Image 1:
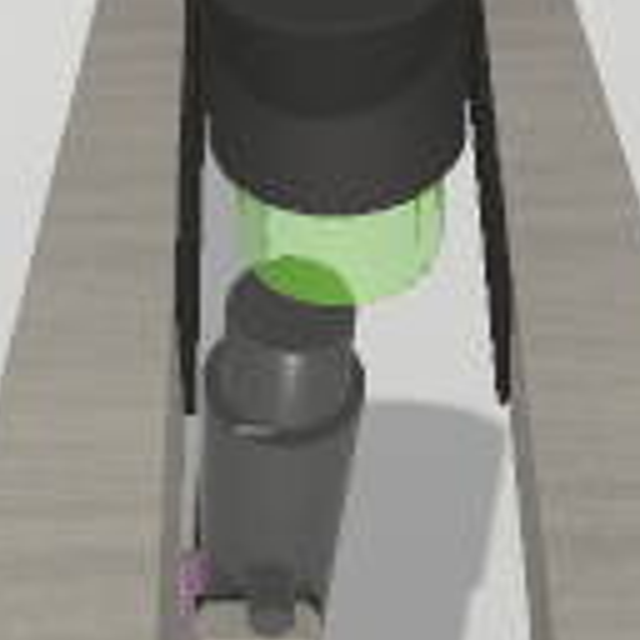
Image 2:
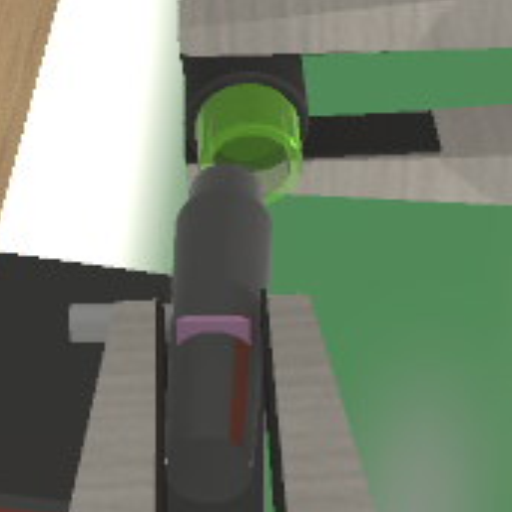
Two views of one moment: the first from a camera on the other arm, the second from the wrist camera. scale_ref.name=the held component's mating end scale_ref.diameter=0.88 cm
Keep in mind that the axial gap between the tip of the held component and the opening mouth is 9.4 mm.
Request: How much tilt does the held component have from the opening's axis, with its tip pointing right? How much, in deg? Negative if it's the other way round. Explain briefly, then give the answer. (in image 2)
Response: Tip at (226, 192)
30 mm back along its center line: (215, 349)
If it were straight, that would be at (236, 369)
The difference has a component of 18.5 px left
At about 9.63 px/mm, that's 18.5 / 9.63 = 1.9 mm
Its tail end leans asin(1.9 / 30) = 4° that way, so its tip points right
Answer: 4

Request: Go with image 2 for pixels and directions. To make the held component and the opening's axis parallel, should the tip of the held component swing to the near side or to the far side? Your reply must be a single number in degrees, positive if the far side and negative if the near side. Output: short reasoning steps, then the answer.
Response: Tip at (226, 192)
30 mm back along its center line: (215, 349)
If it were straight, that would be at (236, 369)
The difference has a component of 20.2 px to the near side
At about 6.89 px/mm, that's 20.2 / 6.89 = 2.9 mm
Its tail end leans asin(2.9 / 30) = 6° that way, so its tip points to the far side
Answer: -6

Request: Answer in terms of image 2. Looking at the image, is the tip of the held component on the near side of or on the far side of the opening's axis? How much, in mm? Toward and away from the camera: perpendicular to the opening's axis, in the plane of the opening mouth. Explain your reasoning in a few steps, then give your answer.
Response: Image 2: tip at (226, 192), opening at (250, 167)
Image 1: tip at (291, 303), opening at (341, 235)
Let g be the gap along the axis, d the offset away from image 2's camera, and s the offset to the right in image 2
s ≈ -3.1 mm
In image 2 it looks 2.8 mm out along the axis: 0.61 g + 0.8 d + 0.01 s = 2.8
In image 1 it looks -3.5 mm across the axis (right is positive): 1.0 d - 0.03 s = -3.5
Solving: g = 9.4 mm, d = -3.6 mm
Answer: 3.6 mm to the near side
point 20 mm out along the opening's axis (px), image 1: (348, 446)
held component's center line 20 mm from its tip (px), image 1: (274, 487)
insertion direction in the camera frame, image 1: [-0.02, -0.82, -0.58]
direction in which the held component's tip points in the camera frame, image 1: [0.08, -0.77, -0.63]
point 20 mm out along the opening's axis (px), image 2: (258, 271)
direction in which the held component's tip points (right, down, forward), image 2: [0.04, -0.57, 0.82]
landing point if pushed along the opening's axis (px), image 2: (223, 145)
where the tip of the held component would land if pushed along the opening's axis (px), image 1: (286, 201)

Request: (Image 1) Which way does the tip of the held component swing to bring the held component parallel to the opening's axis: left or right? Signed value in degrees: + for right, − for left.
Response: -5

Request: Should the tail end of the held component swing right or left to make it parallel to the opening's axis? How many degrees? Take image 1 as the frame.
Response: 5° right
